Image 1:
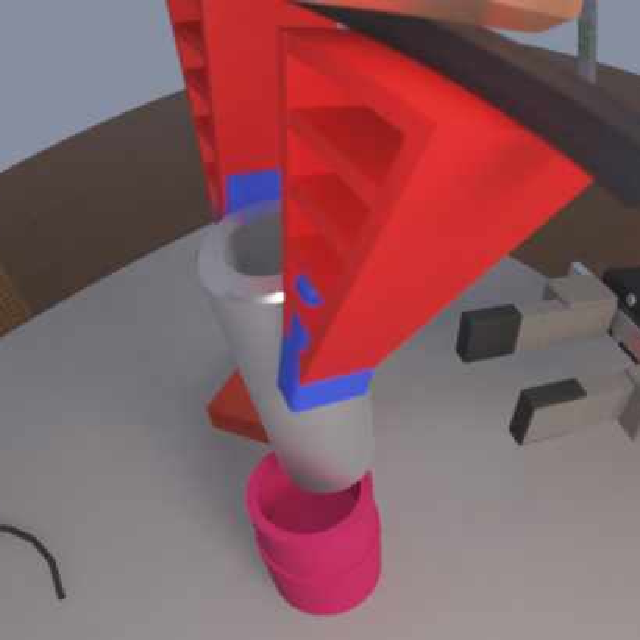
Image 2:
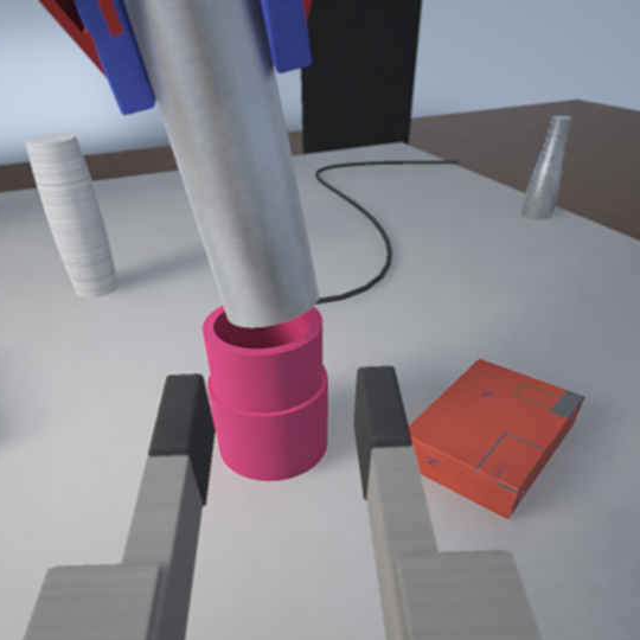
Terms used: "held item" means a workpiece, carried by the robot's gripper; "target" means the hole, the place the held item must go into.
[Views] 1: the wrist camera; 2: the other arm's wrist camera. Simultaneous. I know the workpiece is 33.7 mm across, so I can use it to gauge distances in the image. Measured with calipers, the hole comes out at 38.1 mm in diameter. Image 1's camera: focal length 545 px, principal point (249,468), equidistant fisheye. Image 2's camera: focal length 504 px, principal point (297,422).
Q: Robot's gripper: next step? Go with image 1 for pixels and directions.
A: Tilt the workpiece's top 2.0 degrees right and 10.3 degrees to the far side, pivoting on its leading end. Move the workpiece 9.0 mm left and 6.0 mm to the near side. Then slide it straight in.
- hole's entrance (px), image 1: (308,488)
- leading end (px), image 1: (325,448)
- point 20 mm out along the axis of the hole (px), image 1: (299,454)
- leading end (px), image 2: (272,304)
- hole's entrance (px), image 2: (262,322)
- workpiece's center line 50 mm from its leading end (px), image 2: (232,149)
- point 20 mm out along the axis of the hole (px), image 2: (258,273)
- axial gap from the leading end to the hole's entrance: 12.5 mm
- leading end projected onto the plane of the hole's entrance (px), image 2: (275,334)
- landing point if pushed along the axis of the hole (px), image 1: (329,470)

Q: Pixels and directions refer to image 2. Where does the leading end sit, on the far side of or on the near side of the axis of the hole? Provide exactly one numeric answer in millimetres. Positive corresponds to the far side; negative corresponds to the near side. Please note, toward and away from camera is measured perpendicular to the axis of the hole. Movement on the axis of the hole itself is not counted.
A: -10.0

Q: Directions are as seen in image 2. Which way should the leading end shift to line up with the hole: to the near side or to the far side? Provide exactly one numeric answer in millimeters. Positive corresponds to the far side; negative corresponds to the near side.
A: +10.0
